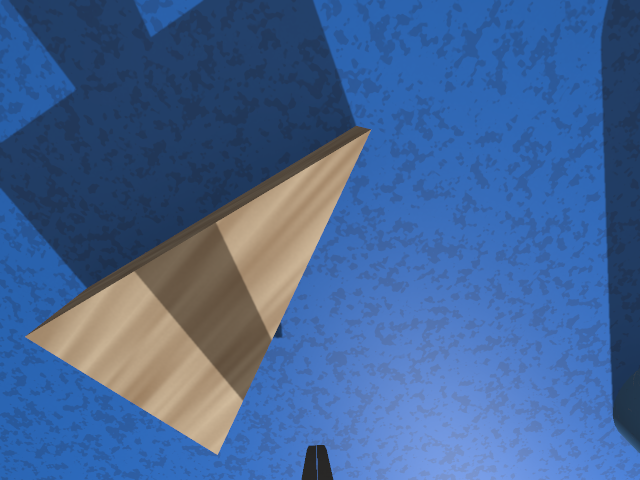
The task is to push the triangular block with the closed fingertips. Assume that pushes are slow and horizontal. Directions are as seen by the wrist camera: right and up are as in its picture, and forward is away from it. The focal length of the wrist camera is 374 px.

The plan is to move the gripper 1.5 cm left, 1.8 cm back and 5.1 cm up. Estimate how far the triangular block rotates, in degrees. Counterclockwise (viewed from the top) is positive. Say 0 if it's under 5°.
21

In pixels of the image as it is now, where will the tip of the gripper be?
(252, 272)

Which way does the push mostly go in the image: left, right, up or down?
up

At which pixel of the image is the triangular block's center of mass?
(210, 297)

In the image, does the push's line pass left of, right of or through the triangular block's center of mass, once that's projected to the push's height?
Right of it

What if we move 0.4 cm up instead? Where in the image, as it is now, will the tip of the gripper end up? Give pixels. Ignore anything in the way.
(316, 435)

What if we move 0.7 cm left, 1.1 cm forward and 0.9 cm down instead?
(294, 459)

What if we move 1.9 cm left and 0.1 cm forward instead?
(250, 448)

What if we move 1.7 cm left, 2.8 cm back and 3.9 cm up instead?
(230, 337)
